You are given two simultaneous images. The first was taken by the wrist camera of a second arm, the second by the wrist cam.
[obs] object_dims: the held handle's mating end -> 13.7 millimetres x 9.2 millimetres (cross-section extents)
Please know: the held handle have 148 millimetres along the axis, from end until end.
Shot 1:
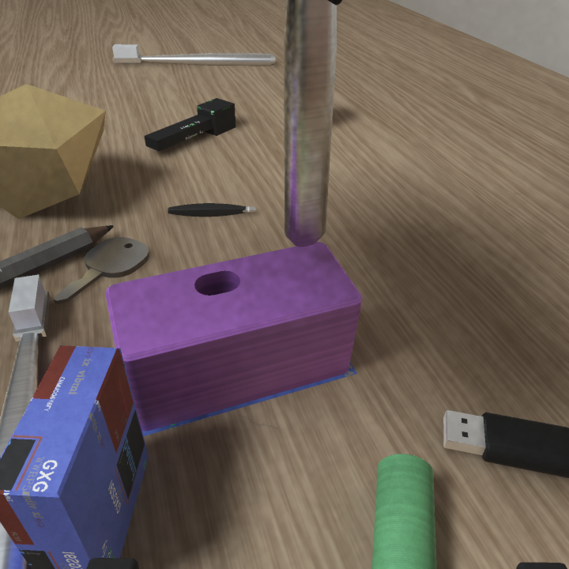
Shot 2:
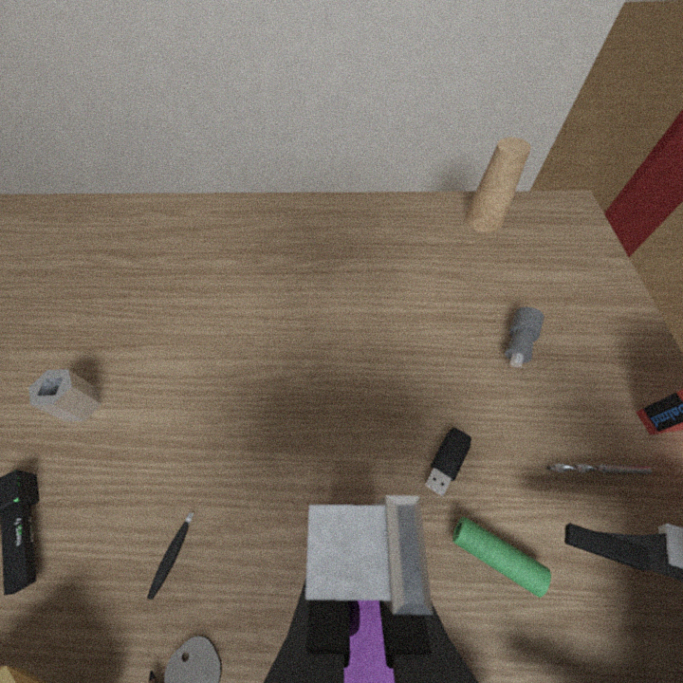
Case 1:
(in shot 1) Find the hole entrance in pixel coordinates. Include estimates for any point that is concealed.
[217, 282]

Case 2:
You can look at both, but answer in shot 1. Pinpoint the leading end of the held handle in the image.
[305, 240]

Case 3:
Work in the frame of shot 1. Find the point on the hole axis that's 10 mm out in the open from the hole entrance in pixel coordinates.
[216, 259]

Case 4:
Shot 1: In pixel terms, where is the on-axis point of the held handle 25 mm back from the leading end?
[306, 174]

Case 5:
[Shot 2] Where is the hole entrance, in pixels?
[348, 615]

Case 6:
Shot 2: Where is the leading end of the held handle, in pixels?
[346, 537]

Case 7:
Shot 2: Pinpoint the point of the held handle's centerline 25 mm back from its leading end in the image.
[349, 538]

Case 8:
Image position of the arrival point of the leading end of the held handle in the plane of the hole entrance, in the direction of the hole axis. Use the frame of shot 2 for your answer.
[345, 538]

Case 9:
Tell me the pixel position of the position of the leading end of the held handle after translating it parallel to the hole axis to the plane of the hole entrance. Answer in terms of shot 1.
[303, 262]

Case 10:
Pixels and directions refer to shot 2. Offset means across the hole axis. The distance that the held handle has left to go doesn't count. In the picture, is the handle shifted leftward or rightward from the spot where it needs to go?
It's shifted leftward.

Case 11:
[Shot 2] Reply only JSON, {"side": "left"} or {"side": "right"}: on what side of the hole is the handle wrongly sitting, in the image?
{"side": "left"}

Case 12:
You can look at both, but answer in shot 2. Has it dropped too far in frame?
No

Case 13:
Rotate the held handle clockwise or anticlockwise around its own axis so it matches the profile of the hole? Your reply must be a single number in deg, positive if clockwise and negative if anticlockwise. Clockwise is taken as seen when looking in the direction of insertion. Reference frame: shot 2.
0

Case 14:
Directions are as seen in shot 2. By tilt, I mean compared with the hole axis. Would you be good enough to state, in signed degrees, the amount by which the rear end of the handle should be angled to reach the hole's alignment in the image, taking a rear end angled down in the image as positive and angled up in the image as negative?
-2°

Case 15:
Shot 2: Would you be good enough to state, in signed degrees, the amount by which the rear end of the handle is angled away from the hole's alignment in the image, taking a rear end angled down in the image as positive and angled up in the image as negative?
+2°

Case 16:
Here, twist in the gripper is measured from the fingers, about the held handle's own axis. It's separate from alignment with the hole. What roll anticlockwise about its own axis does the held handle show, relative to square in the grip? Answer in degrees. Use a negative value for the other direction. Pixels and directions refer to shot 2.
0

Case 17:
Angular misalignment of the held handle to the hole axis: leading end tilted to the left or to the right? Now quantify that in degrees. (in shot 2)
Right, 1°
